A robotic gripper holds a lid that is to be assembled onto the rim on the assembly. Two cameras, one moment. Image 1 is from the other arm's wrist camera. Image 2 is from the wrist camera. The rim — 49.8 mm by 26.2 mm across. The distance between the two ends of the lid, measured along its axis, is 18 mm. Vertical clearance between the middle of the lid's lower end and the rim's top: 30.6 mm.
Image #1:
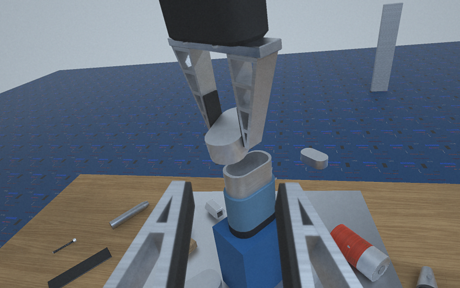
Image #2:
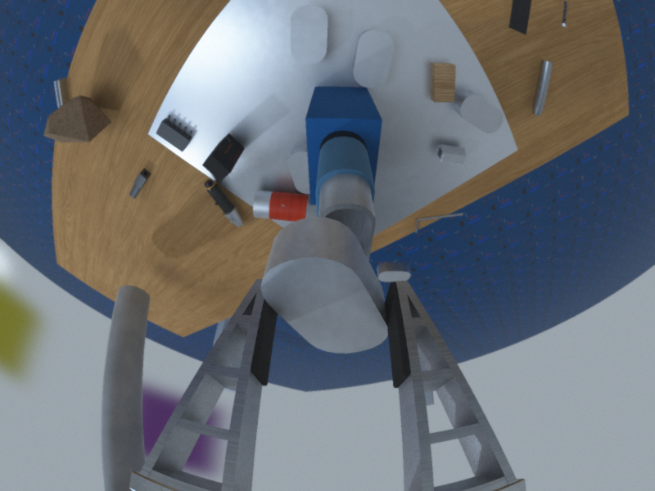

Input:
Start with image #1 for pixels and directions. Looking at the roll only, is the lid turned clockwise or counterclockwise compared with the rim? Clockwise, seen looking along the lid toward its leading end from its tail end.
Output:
Counterclockwise
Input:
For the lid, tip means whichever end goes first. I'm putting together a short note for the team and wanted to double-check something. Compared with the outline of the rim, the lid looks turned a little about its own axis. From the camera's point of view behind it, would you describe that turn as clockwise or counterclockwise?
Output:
Counterclockwise
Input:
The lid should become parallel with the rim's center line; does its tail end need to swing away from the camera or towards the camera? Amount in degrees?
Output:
6° away
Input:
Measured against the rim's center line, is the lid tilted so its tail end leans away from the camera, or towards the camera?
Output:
Towards
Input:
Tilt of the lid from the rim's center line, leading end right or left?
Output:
Right
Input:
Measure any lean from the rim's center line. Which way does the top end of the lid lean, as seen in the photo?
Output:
Left
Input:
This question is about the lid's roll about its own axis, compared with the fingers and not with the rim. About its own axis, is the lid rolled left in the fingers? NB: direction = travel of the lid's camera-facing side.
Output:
No
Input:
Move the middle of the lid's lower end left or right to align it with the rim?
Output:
Right
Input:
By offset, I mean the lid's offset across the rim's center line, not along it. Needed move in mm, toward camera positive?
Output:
-14.8 mm
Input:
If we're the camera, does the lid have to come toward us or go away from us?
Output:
away from us
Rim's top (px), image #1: (247, 163)
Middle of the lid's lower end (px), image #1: (235, 143)
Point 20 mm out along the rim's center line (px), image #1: (245, 144)
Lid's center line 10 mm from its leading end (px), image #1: (232, 133)
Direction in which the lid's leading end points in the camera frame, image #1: [0.22, 0.79, 0.57]
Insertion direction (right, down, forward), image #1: [0.11, 0.86, 0.49]
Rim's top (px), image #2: (345, 243)
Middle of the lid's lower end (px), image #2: (332, 275)
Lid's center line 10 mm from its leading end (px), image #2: (331, 297)
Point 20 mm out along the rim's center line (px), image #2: (346, 276)
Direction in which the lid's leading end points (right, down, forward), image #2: [0.03, -0.64, 0.77]
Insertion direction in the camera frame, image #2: [0.02, -0.75, 0.66]
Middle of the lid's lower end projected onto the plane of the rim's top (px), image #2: (333, 218)
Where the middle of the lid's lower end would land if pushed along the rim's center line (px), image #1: (238, 173)
